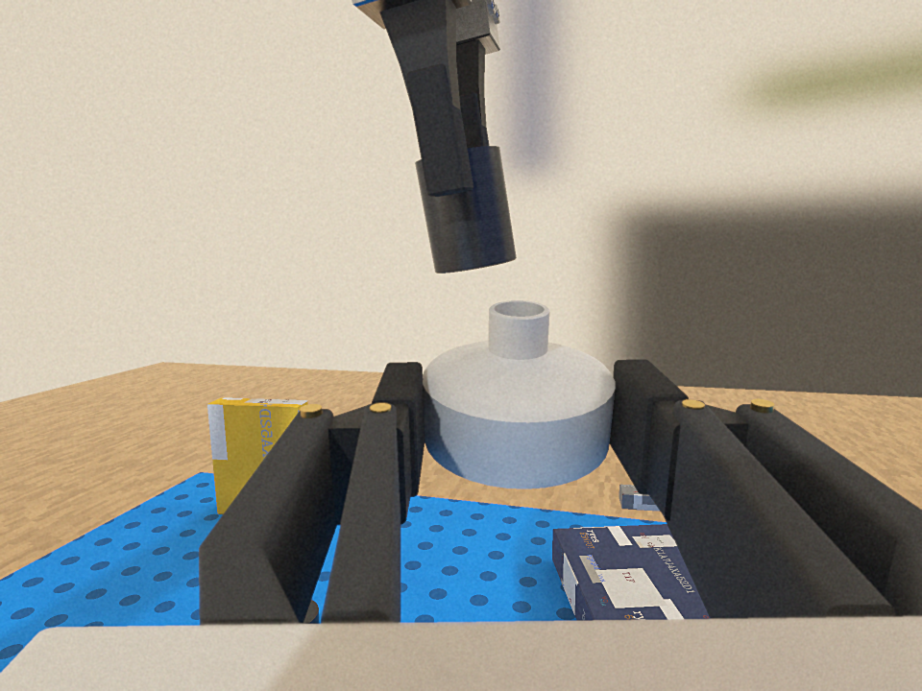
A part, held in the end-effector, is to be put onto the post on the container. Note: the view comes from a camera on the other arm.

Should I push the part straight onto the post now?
Not yet. Swing the part's tail end 10° right and 8° to the near side, pivoting on its leading end. Move the part 12.1 mm right and 2.5 mm to the near side. Then guide it straight on.
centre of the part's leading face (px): [475, 265]
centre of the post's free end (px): [519, 308]
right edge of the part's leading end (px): [516, 258]
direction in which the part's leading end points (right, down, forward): [0.17, 0.96, 0.21]
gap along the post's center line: 11.4 mm
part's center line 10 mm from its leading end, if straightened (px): [475, 229]
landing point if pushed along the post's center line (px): [475, 305]
